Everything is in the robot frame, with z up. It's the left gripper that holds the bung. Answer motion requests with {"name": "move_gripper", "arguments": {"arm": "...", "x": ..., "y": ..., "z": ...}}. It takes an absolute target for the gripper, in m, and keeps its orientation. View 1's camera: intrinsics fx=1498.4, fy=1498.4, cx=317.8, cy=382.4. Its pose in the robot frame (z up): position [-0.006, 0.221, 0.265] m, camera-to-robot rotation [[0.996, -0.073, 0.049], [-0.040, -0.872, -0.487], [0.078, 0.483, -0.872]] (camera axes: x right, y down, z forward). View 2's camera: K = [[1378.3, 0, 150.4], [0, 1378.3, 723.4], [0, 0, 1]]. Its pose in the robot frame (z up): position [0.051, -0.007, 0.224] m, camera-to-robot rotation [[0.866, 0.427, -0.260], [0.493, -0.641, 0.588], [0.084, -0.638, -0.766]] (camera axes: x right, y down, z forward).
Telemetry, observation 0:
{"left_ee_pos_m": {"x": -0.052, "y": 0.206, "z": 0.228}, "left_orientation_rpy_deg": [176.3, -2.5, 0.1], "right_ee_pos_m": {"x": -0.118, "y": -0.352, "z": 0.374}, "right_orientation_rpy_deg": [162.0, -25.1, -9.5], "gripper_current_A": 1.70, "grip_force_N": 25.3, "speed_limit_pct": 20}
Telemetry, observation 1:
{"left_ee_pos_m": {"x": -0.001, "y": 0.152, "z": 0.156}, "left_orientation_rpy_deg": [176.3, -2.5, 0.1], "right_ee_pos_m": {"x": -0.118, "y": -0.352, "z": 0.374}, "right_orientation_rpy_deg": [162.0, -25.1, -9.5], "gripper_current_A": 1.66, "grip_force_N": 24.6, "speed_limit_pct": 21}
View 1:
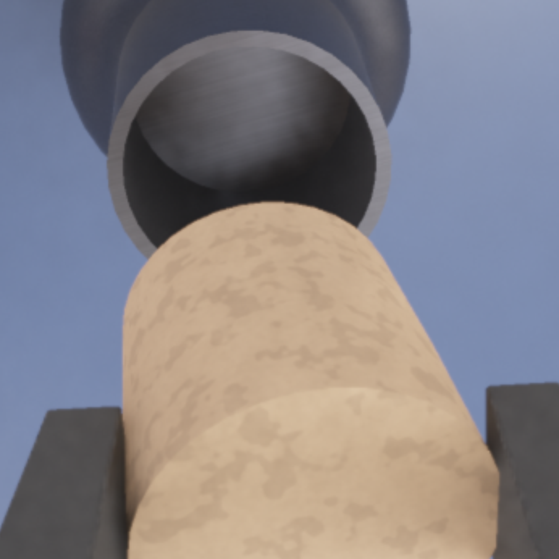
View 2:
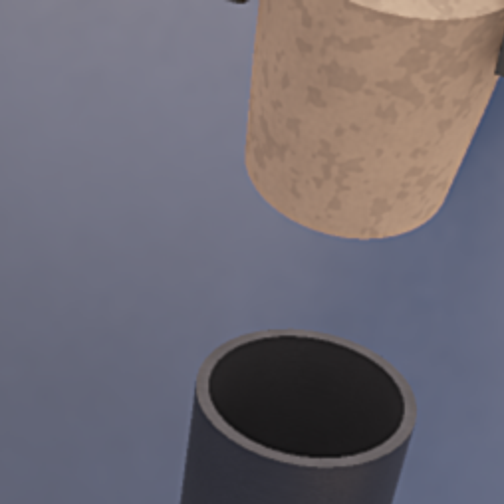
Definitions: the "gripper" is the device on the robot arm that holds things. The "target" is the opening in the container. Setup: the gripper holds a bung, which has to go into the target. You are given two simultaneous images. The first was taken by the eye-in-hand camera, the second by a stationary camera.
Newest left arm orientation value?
[176.3, -2.5, 0.1]

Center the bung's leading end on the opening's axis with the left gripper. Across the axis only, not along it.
{"name": "move_gripper", "arguments": {"arm": "left", "x": -0.001, "y": 0.153, "z": 0.156}}
